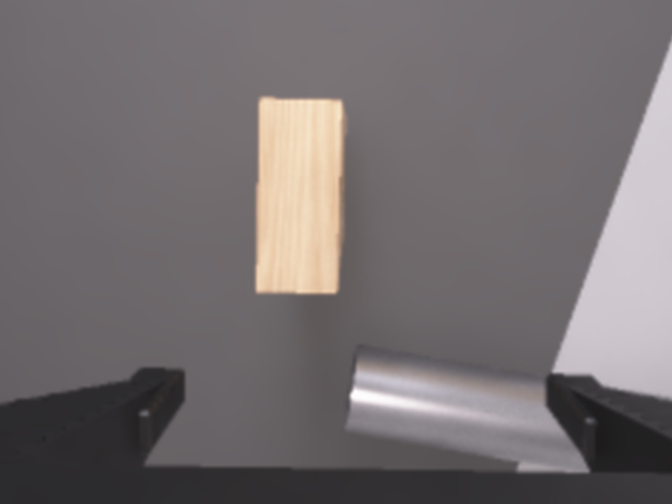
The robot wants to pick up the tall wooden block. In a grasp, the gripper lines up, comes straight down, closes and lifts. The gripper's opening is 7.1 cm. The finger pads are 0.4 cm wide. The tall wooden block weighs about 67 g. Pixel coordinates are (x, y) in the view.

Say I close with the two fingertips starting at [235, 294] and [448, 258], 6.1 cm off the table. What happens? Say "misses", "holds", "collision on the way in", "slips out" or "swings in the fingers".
holds
